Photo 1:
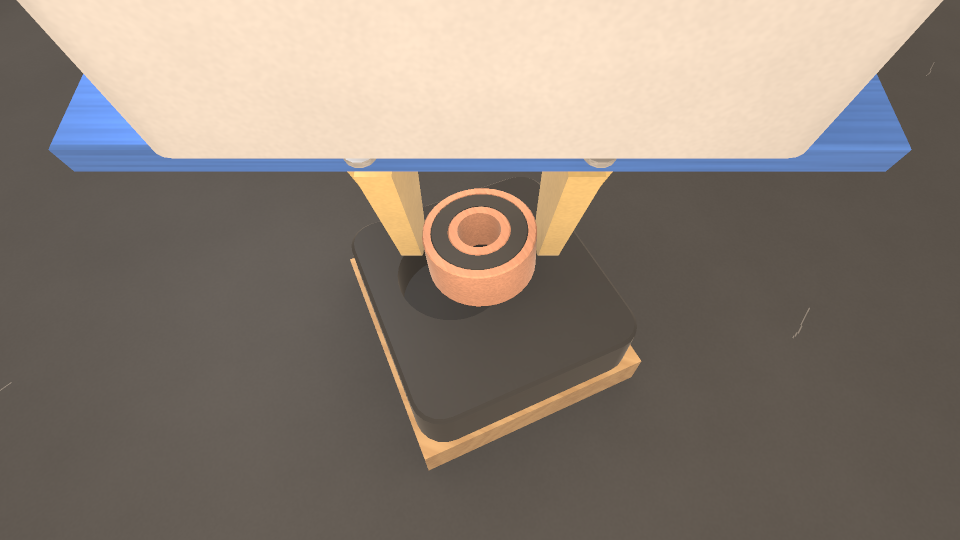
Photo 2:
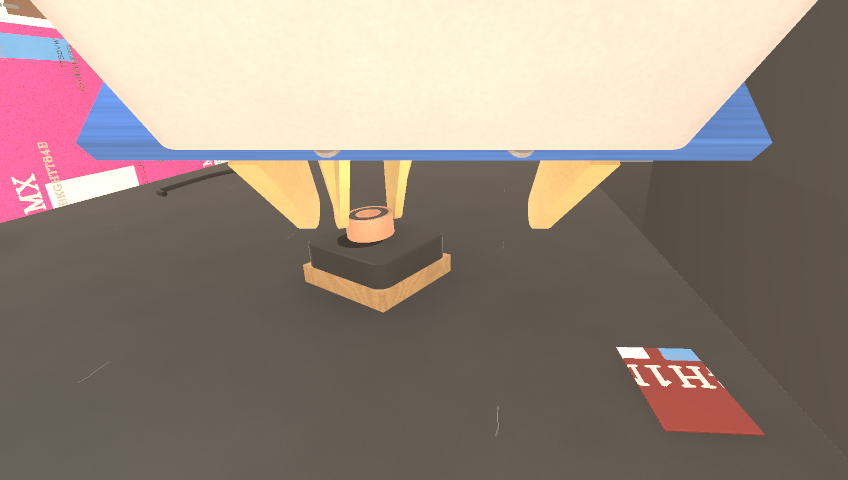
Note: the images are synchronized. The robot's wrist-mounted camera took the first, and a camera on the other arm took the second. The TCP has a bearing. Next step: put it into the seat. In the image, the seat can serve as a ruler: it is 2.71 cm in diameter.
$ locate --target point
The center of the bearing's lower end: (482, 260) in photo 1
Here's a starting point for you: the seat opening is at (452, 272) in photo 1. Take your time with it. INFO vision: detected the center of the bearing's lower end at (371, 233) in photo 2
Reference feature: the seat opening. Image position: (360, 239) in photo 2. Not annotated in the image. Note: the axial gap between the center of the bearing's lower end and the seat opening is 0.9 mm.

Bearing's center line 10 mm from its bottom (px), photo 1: (479, 235)
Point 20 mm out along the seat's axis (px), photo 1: (448, 220)
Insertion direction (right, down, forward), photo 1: [0.00, 0.57, 0.82]
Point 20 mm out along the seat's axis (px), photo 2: (357, 204)
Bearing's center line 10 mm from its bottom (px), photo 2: (368, 216)
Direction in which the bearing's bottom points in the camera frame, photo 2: [0.08, 0.92, 0.37]
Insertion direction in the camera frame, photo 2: [0.03, 0.94, 0.35]
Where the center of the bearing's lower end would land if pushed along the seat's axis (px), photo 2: (371, 235)
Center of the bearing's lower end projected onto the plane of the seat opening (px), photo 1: (482, 262)
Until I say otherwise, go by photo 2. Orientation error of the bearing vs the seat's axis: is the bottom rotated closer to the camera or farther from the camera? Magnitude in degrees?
Farther, 1 degree
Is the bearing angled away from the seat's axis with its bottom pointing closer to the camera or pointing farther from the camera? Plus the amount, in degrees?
Farther, 1 degree
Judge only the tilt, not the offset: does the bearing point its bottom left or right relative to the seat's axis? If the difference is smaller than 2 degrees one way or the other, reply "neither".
Right
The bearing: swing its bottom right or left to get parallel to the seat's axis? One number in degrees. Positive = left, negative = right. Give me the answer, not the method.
+3
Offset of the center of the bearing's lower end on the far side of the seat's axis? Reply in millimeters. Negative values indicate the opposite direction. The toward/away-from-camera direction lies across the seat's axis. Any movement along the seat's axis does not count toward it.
+5
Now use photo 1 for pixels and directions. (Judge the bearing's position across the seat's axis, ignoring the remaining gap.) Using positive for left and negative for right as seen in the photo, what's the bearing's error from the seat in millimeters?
-8 mm
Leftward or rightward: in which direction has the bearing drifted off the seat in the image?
Rightward
